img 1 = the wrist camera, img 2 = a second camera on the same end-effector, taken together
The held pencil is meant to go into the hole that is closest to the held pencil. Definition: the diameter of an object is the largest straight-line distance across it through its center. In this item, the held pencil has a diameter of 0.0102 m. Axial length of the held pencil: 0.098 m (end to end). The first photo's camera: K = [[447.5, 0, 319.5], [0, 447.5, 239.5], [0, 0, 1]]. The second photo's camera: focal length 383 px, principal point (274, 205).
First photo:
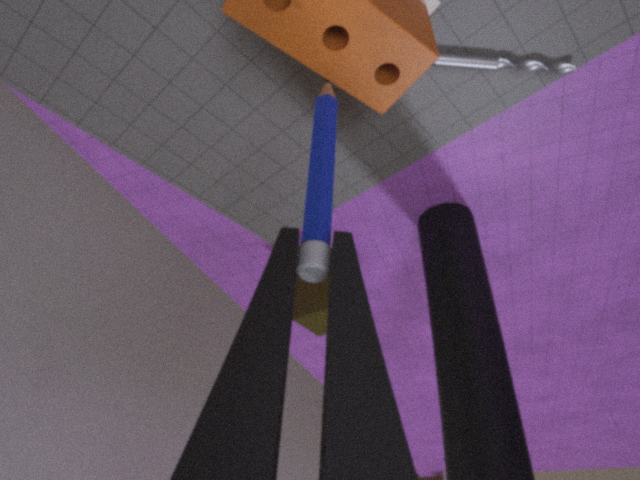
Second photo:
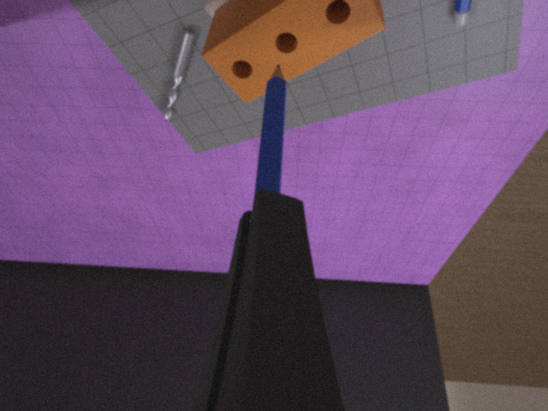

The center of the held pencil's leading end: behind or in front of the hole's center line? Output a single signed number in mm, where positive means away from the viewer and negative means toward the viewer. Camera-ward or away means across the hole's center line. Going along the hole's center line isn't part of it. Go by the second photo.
-4.2
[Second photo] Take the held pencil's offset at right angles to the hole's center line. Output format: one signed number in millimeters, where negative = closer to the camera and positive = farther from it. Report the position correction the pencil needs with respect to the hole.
4.2
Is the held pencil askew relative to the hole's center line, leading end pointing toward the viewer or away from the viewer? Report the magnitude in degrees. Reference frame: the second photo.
away, 2°
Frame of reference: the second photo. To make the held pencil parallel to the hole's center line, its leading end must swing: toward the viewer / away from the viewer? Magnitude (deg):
toward, 2°
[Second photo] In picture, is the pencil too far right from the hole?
No
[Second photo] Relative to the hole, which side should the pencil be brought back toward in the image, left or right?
Right
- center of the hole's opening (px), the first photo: (335, 38)
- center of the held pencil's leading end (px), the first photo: (328, 80)
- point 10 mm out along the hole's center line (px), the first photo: (335, 50)
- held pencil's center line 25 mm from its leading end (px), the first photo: (325, 117)
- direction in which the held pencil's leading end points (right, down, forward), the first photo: [0.05, -0.80, 0.60]
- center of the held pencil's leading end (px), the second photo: (278, 65)
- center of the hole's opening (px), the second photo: (286, 43)
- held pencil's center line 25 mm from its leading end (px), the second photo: (275, 96)
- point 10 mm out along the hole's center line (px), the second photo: (285, 54)
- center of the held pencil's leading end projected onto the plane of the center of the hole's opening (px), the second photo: (281, 35)
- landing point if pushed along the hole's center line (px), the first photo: (328, 46)
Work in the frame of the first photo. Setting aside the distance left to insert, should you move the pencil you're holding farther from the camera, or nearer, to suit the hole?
Nearer
